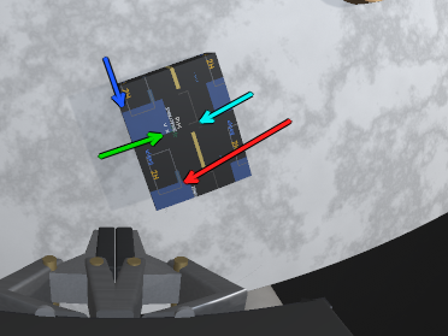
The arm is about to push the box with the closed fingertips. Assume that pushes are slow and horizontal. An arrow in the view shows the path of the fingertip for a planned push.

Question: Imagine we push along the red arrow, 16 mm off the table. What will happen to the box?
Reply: It slides, and turns clockwise by about 50° (seen from above).
